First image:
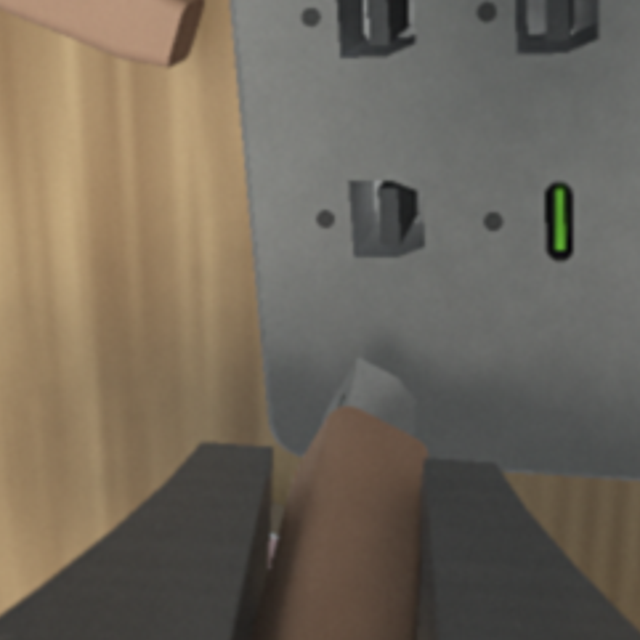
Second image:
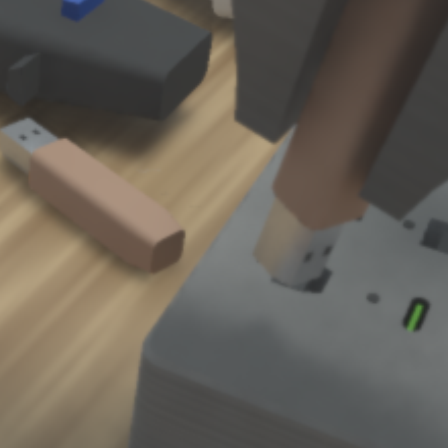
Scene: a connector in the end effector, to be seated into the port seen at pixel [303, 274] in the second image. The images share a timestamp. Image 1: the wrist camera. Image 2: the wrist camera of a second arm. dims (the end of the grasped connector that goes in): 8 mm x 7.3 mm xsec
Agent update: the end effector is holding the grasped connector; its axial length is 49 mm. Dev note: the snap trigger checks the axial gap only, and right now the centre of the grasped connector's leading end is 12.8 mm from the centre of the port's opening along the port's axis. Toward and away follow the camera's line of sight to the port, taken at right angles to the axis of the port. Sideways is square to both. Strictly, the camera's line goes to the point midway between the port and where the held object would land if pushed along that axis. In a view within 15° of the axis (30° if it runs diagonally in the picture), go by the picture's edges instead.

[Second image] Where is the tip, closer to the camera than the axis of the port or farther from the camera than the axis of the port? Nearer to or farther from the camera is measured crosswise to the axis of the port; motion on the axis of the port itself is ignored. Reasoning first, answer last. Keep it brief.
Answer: The second image: tip at (288, 265), port at (303, 274)
The first image: tip at (371, 403), port at (387, 219)
Let g be the gap along the axis, d the offset away from the second image's camera, and s the offset to the right in the second image
s ≈ -2.4 mm
In the second image it looks 0.7 mm out along the axis: 0.79 g + 0.61 d + 0.01 s = 0.7
In the first image it looks 16.5 mm out along the axis: 0.38 g - 0.66 d - 0.65 s = 16.5
Solving: g = 12.7 mm, d = -15.3 mm
Final answer: Closer

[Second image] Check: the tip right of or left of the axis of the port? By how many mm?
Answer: 2.4 mm left

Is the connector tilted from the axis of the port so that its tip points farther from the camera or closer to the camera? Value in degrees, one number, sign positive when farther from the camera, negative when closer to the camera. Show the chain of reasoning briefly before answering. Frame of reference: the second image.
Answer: If it were straight, the connector would be seen about 52° from end-on
It's seen about 51° from end-on
Its rear end leans 52 - 51 = 1° closer to the camera, so its tip points farther from the camera
Final answer: 1

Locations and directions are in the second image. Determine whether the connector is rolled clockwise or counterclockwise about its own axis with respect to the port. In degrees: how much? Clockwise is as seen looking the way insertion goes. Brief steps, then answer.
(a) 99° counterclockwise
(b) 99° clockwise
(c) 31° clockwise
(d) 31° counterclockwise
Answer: Across its tip, its midline runs from (272, 249) to (304, 283)
Matched to the port, that would run from (265, 254) to (312, 277)
So it's rolled about 31° clockwise
Final answer: c

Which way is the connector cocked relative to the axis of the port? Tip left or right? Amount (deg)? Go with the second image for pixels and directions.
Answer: 8° left

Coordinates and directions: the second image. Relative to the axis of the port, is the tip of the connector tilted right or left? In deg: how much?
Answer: 8° left
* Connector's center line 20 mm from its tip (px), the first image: (352, 514)
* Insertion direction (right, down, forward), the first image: [0.25, -0.29, 0.92]
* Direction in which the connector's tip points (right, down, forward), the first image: [0.11, -0.30, 0.95]
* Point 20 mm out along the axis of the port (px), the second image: (330, 170)
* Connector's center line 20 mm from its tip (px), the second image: (338, 155)
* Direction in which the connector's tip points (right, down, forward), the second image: [-0.16, 0.68, 0.72]
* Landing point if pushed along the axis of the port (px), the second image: (272, 331)
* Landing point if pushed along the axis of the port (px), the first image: (396, 351)
